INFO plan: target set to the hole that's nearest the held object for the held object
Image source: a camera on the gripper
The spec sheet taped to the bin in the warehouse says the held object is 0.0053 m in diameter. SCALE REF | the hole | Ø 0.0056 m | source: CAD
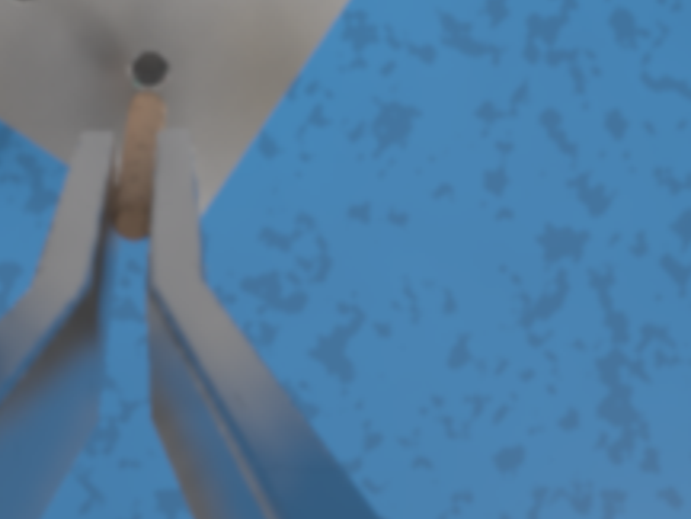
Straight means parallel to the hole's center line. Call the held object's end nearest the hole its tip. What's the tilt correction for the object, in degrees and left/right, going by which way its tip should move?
5° left
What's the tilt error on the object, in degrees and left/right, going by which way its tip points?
5° right
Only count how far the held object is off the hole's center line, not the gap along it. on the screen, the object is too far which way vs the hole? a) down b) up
a
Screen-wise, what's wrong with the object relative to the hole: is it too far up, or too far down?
It's too far down on the screen.
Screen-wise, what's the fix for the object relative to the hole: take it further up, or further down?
Take it further up on the screen.
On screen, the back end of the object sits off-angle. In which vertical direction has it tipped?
Down
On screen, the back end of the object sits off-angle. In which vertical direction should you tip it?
Up
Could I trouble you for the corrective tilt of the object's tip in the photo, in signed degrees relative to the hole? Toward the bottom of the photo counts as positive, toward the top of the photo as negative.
+10°
